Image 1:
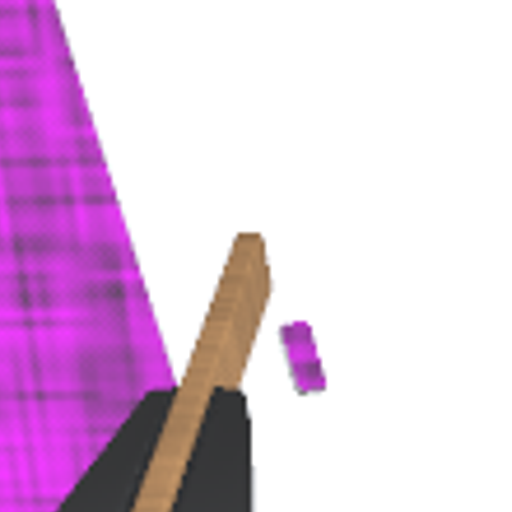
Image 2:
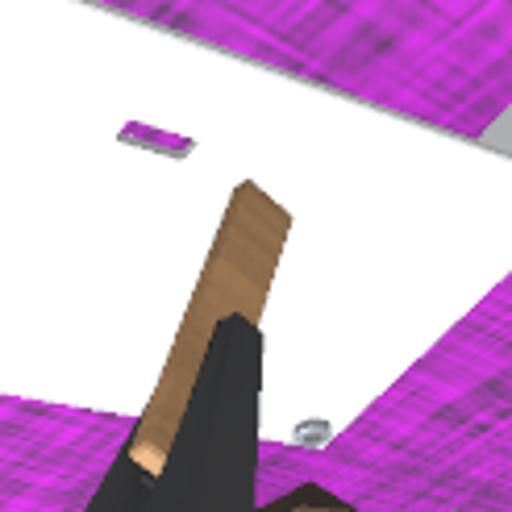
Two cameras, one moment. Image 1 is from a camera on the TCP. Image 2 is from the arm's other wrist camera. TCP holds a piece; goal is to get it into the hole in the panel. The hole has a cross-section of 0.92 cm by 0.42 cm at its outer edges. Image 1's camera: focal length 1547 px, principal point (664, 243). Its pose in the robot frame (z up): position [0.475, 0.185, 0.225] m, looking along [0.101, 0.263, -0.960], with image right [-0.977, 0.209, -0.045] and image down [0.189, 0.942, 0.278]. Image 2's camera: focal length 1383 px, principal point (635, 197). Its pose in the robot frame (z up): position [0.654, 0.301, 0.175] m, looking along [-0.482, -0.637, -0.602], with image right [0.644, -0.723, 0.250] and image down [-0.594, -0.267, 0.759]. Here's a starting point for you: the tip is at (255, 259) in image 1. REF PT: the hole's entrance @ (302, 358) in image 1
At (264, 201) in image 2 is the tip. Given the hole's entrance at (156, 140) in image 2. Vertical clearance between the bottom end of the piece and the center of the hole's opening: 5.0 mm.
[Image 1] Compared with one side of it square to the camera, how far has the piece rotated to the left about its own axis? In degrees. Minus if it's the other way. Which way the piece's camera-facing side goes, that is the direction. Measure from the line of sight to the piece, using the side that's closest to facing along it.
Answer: 24

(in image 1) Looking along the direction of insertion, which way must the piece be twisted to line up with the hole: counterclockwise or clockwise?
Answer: counterclockwise

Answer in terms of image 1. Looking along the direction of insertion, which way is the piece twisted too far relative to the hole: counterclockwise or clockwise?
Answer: clockwise

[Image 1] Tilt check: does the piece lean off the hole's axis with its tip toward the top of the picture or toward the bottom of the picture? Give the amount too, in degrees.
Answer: 21° up

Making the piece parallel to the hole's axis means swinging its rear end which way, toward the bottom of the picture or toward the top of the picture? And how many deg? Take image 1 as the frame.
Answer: 21° up

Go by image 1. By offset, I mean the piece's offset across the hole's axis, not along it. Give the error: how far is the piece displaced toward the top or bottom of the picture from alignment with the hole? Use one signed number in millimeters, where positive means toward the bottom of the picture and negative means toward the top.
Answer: -13.8 mm

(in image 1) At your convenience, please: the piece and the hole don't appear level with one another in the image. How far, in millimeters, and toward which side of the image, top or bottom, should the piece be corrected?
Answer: Toward the bottom, 13.8 mm

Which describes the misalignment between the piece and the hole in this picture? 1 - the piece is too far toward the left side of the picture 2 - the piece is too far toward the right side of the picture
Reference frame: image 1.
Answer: 1

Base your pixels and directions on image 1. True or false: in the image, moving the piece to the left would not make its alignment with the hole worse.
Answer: False
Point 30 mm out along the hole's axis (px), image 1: (221, 461)
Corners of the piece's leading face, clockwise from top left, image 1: (240, 233), (260, 233), (269, 284), (250, 284)
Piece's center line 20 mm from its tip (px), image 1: (214, 376)
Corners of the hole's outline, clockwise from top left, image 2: (128, 118), (200, 141), (183, 161), (112, 140)
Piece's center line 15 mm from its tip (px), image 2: (236, 278)
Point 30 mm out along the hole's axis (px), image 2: (168, 341)
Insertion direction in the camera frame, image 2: [-0.25, -0.76, 0.60]
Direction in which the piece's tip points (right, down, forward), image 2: [0.00, -0.60, 0.80]
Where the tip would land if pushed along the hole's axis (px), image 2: (260, 172)
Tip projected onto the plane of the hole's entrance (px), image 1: (268, 246)
